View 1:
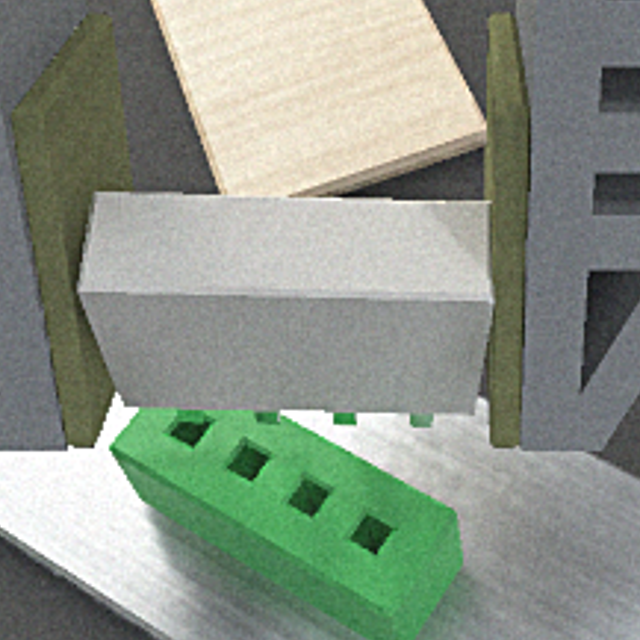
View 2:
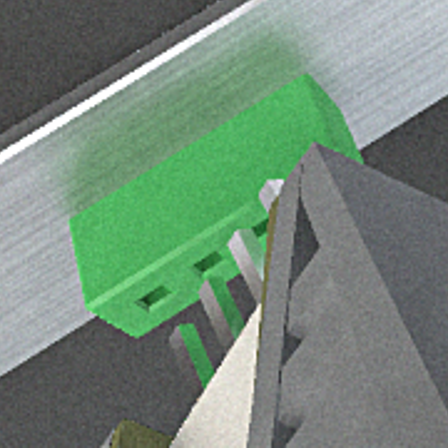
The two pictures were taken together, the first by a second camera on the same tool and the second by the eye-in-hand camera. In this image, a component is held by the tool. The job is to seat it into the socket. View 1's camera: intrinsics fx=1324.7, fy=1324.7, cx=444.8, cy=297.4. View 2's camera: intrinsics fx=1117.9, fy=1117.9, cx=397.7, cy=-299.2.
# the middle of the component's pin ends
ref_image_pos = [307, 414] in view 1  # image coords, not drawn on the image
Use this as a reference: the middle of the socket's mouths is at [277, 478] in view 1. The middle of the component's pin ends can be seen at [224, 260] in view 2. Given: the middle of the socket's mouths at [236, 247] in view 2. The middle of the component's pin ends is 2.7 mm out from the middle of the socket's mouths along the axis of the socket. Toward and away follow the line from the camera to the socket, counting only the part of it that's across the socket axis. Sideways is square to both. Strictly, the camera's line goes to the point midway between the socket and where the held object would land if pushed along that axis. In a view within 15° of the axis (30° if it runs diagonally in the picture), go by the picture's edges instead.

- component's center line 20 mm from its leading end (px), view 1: [292, 264]
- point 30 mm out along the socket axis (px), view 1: [170, 211]
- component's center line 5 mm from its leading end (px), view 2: [251, 315]
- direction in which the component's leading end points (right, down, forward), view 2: [-0.51, -0.47, 0.72]
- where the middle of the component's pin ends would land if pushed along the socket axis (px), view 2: [215, 230]
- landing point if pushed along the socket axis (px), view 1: [313, 432]
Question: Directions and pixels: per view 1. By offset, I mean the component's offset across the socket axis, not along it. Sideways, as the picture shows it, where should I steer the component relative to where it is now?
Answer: Further left
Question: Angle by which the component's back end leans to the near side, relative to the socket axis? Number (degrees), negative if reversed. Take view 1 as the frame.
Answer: 7
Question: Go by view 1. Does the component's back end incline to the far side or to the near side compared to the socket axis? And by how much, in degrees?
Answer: near side, 7°
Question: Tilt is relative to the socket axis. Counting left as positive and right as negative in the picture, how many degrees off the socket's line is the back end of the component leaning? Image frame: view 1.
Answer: -5°
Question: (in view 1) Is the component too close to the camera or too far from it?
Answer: Too far
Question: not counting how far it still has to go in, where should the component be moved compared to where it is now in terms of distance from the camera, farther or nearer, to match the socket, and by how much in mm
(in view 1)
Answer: nearer, 2 mm
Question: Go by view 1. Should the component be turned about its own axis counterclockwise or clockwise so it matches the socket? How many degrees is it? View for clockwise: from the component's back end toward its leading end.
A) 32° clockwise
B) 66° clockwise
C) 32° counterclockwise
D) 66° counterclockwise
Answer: A
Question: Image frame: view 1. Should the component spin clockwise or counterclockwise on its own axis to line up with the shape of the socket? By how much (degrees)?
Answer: clockwise, 32°
